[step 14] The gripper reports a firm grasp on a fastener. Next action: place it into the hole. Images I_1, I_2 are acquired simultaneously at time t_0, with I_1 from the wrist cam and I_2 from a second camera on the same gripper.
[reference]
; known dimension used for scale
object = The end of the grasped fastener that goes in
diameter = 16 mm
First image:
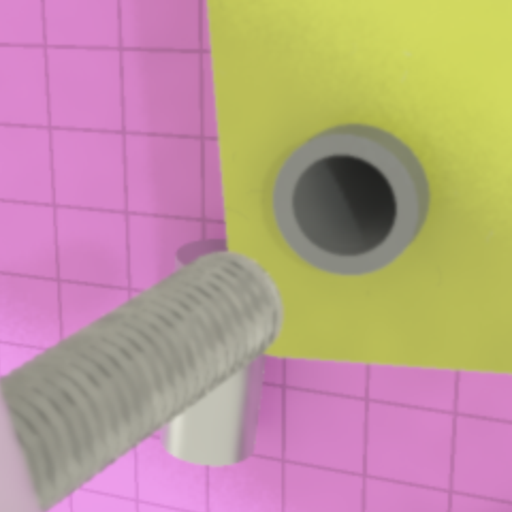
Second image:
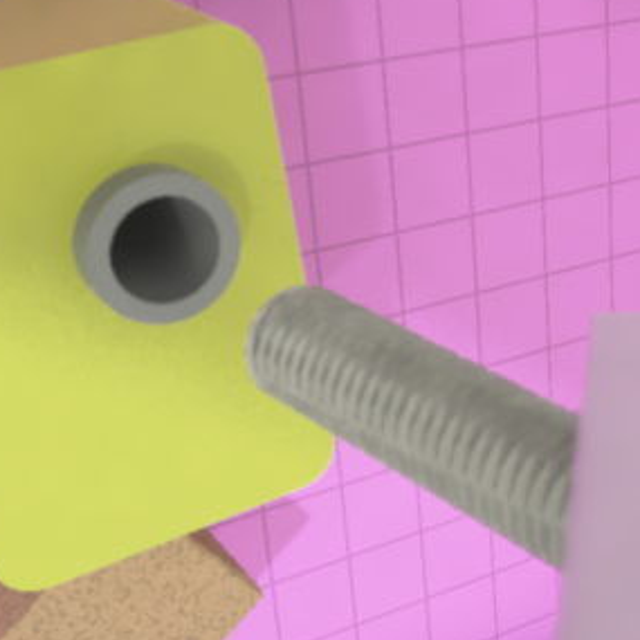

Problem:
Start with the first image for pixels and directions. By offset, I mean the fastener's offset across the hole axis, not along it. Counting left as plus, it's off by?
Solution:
1.0 mm
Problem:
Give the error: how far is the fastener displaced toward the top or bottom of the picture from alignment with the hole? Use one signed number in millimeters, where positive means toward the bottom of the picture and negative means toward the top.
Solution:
+0.7 mm
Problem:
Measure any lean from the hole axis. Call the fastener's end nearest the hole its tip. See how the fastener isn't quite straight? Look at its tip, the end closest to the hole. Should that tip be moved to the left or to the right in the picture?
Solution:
Left
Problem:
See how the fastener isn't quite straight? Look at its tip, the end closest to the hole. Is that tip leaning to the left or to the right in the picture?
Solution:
Right
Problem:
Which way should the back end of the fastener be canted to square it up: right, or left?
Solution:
It should be canted right.
